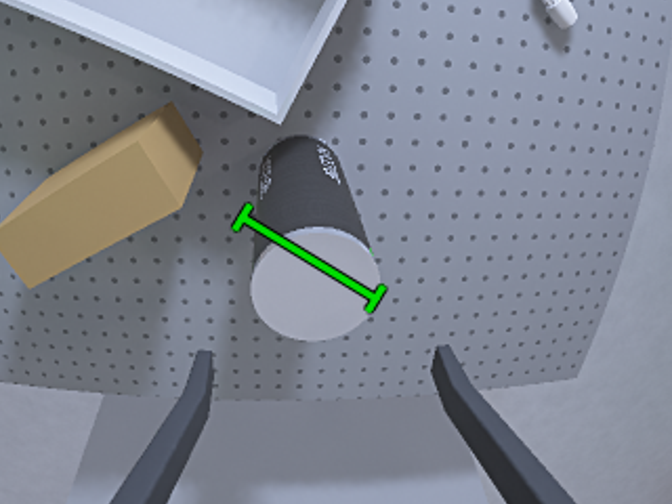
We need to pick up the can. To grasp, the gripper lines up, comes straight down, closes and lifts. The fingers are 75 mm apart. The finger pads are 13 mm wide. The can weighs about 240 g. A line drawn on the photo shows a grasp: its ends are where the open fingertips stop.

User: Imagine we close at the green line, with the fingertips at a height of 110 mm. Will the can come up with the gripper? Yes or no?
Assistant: Yes
